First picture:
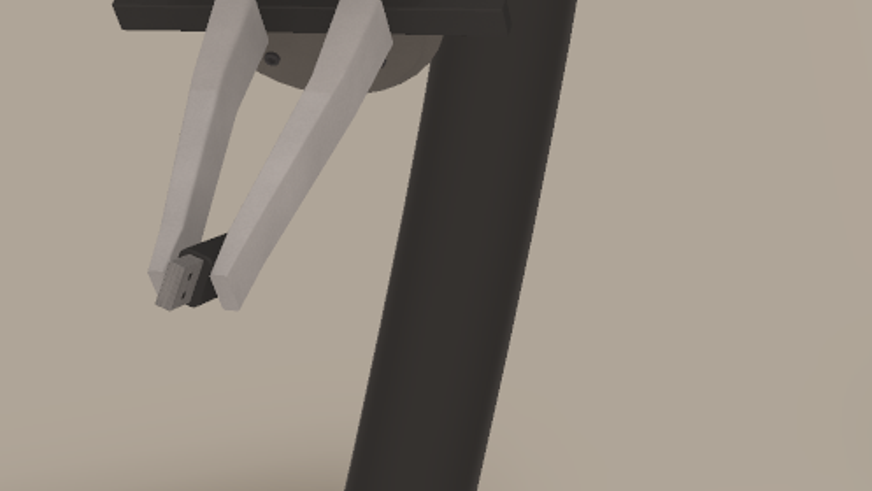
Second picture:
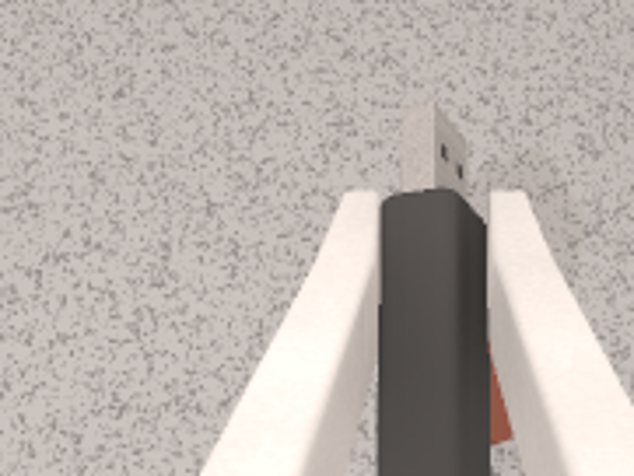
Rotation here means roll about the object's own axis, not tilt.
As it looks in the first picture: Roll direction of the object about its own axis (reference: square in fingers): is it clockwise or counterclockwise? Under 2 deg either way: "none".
clockwise
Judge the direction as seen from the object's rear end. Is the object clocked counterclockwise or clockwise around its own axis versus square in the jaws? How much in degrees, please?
21 deg counterclockwise
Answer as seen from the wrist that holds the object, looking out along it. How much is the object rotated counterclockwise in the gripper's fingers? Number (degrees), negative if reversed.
+21
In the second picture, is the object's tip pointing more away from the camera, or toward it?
away
